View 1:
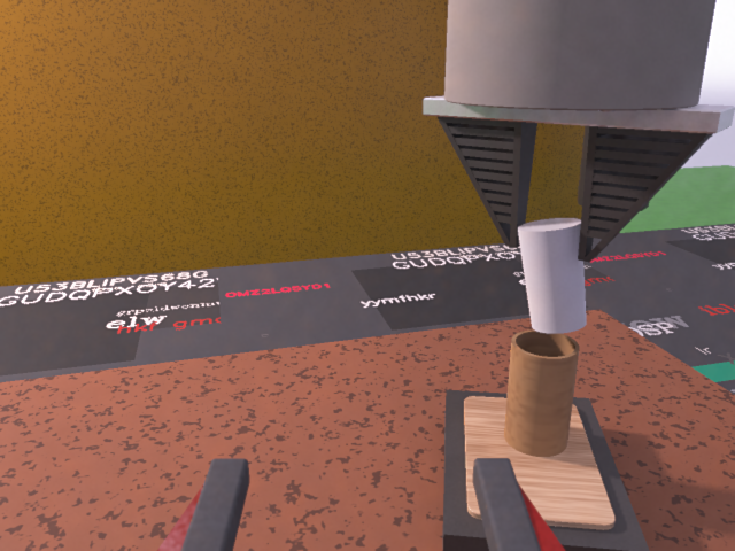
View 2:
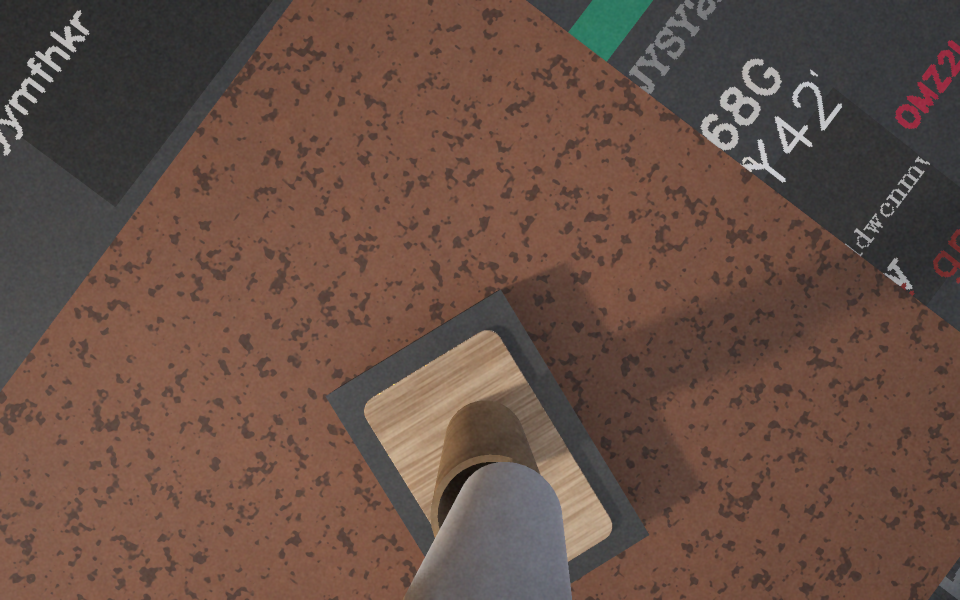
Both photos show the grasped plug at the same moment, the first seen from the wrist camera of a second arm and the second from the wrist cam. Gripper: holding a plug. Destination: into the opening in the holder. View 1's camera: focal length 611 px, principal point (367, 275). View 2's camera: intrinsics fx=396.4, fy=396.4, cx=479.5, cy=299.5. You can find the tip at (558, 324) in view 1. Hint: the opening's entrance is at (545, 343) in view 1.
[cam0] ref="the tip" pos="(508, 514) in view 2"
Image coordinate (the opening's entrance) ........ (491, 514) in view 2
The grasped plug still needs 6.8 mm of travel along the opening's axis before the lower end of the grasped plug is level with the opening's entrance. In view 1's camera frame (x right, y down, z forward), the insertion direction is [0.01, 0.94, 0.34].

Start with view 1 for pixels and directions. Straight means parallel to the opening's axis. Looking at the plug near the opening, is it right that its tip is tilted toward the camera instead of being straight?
Yes
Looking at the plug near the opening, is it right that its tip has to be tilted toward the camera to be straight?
No
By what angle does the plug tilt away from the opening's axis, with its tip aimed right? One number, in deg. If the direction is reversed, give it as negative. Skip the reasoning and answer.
11
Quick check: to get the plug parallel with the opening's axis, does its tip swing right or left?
Left
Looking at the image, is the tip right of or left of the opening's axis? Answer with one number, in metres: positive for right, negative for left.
0.0039
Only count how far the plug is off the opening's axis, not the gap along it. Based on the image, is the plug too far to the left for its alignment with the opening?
No
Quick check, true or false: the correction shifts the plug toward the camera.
True
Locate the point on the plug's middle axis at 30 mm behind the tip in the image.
(550, 241)
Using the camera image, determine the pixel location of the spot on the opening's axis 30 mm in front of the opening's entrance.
(553, 263)
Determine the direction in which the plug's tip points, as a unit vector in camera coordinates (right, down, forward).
[0.16, 0.96, 0.23]
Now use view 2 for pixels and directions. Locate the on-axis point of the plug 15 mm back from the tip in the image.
(497, 574)
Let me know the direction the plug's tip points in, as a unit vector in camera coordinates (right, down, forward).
[0.17, -0.02, 0.98]
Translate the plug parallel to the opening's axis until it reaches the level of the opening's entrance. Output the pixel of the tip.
(505, 494)
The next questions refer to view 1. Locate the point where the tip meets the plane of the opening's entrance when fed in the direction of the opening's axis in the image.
(556, 341)
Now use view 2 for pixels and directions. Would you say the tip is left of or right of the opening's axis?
Right
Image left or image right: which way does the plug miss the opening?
Image right
